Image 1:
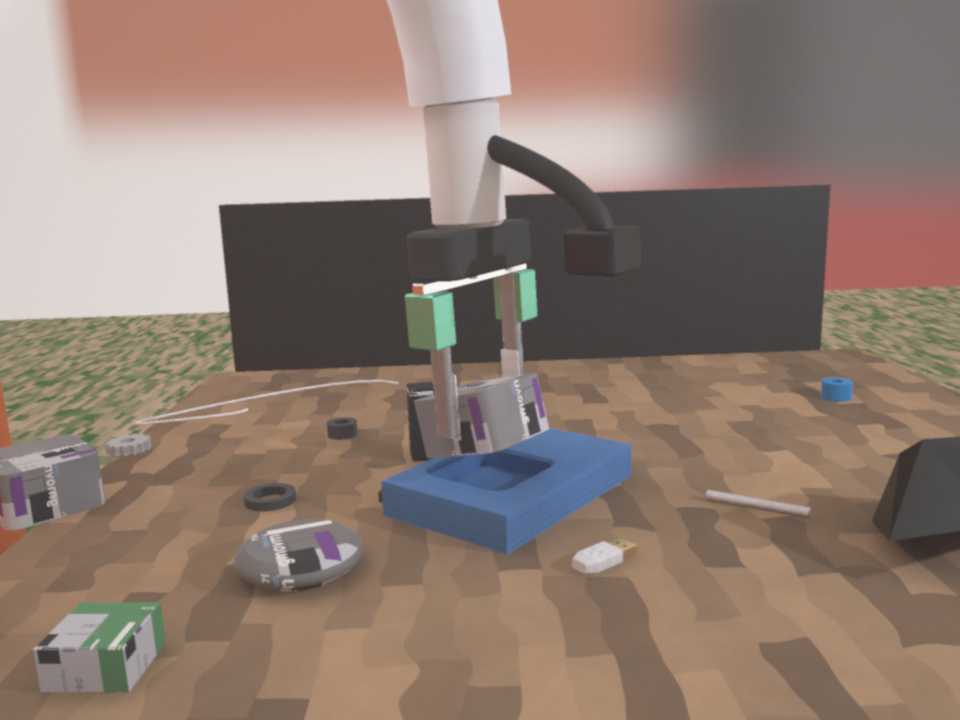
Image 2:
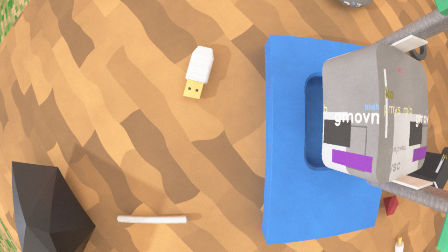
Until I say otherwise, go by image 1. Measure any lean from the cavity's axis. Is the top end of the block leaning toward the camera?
No

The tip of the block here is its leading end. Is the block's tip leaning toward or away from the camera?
It's leaning toward the camera.

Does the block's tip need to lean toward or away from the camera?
It needs to lean away from the camera.

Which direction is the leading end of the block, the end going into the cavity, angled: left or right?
right

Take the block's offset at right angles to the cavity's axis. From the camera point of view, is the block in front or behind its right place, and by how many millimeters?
In front, 5.6 mm
